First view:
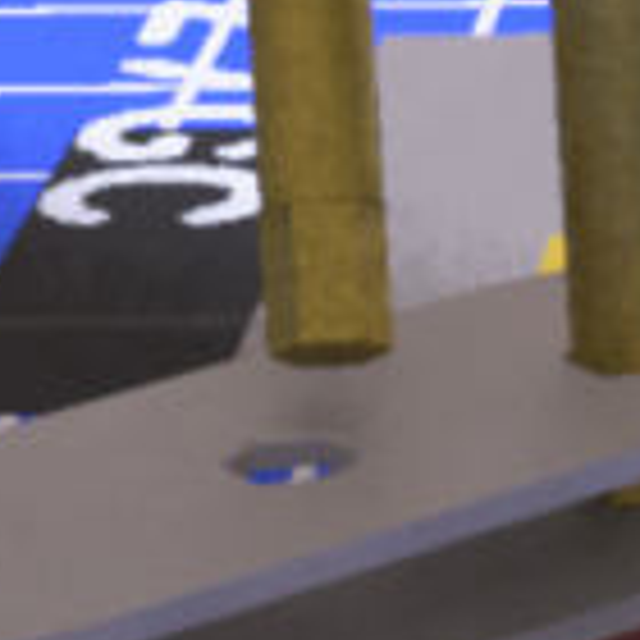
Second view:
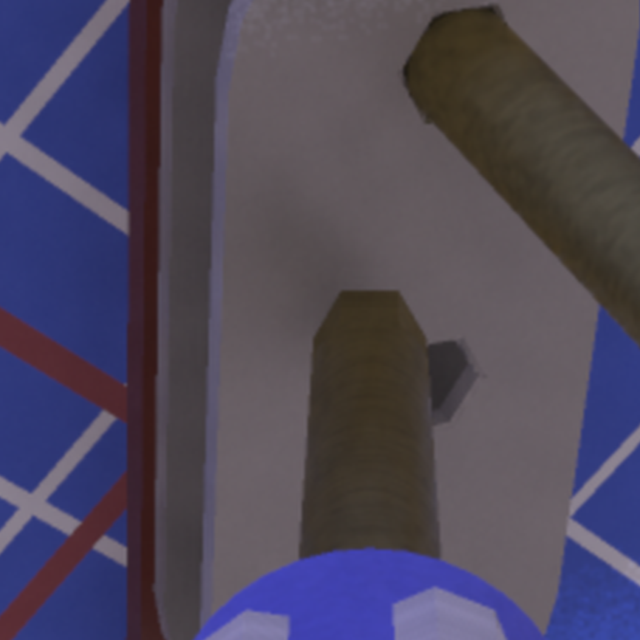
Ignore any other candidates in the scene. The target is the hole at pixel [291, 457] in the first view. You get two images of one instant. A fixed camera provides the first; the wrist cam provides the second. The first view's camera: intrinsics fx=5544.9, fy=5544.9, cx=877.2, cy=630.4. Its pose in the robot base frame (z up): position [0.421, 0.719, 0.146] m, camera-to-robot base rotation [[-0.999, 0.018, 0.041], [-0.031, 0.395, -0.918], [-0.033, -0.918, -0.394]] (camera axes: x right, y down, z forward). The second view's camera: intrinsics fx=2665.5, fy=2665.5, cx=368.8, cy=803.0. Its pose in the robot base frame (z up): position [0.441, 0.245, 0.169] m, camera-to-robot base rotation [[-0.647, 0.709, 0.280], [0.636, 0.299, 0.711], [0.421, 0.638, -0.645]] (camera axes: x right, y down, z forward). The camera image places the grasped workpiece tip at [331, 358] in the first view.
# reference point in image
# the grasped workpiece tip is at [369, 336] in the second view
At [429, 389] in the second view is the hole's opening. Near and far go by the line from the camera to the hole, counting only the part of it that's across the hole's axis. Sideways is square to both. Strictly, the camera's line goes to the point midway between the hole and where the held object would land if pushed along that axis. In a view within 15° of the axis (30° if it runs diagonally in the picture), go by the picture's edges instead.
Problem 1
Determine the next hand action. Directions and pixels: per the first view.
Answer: Swing the grasped workpiece's rear end 31° towards the camera, pivoting on its tip. Move the grasped workpiece 0.3 cm left and 1.0 cm towards the camera. Then push it straight in.
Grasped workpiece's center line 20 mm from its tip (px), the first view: [313, 64]
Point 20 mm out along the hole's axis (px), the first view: [268, 163]
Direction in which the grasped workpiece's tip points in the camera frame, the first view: [0.07, 0.99, -0.13]
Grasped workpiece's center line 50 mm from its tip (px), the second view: [370, 580]
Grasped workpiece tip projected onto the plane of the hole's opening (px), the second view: [354, 316]
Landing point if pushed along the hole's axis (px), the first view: [334, 398]
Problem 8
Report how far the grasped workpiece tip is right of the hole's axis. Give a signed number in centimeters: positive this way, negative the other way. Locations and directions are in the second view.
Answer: -0.1
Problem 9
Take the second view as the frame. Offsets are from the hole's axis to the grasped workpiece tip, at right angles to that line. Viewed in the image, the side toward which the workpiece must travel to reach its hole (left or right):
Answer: Right
